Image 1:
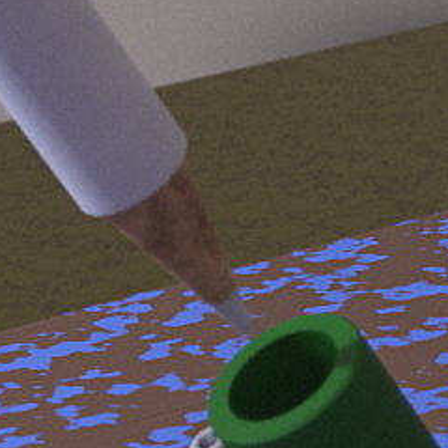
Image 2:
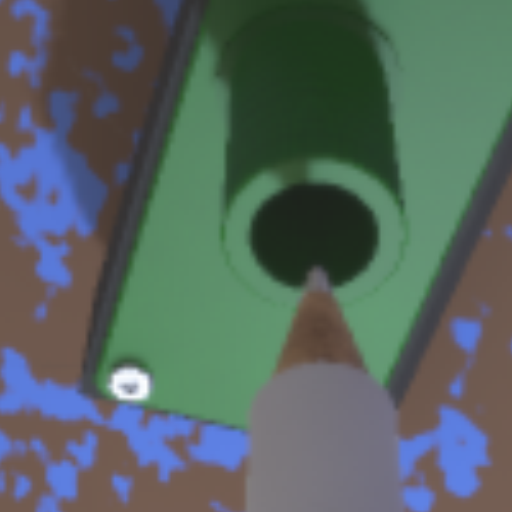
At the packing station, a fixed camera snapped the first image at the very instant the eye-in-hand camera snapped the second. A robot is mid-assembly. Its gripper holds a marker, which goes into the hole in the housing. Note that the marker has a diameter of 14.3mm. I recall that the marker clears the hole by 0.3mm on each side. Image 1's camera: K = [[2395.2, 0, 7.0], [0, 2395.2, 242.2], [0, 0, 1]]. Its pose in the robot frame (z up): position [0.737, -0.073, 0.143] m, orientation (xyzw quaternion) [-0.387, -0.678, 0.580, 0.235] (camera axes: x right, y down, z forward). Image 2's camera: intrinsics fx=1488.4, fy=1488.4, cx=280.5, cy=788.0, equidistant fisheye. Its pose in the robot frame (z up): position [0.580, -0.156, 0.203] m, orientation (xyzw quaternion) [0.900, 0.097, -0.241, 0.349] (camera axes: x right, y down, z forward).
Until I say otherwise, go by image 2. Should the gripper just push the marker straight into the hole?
Yes. It's lined up and straight, so push it straight in.
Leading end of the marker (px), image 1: (248, 331)
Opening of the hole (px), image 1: (281, 375)
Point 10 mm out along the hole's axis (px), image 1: (239, 317)
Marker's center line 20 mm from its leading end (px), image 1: (161, 210)
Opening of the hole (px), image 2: (314, 237)
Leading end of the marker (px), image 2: (317, 273)
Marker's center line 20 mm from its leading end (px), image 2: (321, 381)
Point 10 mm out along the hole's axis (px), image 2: (315, 284)
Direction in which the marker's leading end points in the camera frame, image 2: [0.00, -0.80, 0.60]
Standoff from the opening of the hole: 7.8 mm
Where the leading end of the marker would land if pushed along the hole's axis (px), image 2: (315, 236)
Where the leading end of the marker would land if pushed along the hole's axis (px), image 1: (281, 376)
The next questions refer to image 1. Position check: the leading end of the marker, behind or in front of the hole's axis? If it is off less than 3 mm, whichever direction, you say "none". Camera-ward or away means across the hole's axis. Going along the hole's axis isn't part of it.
none
